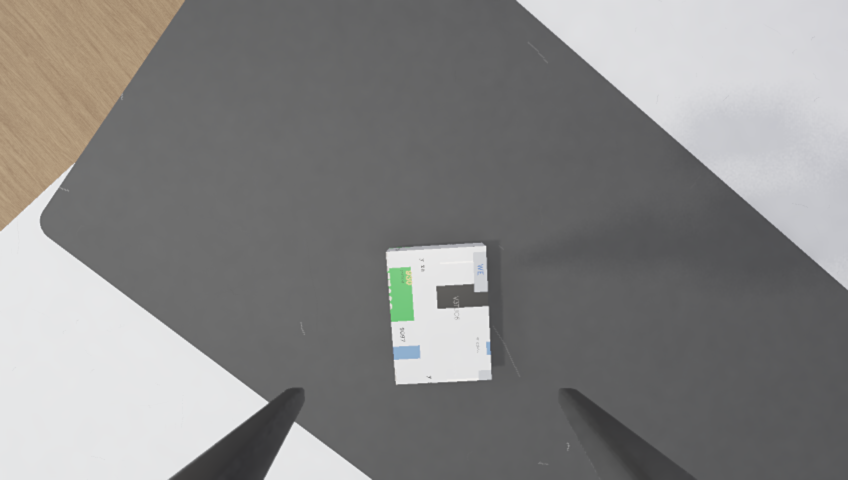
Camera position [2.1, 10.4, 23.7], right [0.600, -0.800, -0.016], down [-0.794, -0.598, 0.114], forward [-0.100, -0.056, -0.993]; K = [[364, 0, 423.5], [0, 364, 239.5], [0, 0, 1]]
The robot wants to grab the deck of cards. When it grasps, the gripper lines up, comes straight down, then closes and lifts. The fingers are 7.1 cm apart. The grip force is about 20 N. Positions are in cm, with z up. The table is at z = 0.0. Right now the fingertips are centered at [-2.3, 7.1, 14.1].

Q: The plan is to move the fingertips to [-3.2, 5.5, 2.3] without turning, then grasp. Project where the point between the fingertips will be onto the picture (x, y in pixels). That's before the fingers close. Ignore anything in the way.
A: [441, 317]

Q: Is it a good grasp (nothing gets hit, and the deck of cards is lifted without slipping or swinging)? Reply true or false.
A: false

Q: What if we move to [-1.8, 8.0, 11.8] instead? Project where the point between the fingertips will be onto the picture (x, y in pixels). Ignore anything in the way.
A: [419, 333]

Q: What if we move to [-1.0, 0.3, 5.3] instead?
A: [548, 361]
